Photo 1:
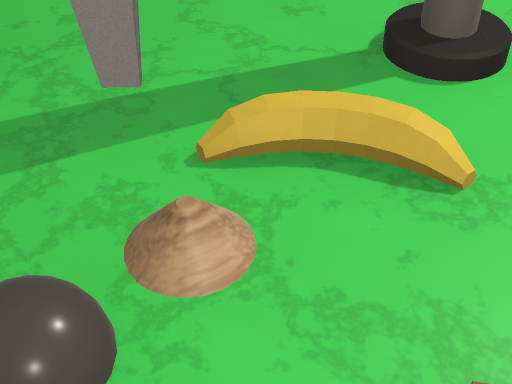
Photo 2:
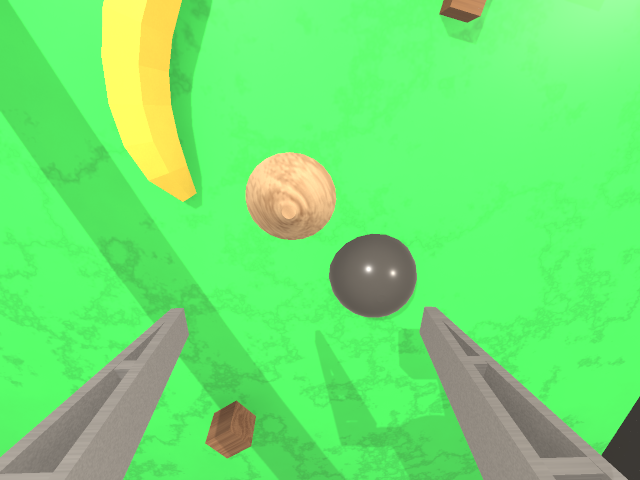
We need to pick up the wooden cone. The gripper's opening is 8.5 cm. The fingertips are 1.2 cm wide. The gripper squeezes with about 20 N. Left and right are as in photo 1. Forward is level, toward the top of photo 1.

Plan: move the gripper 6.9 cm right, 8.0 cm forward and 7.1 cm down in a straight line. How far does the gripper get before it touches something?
All the way
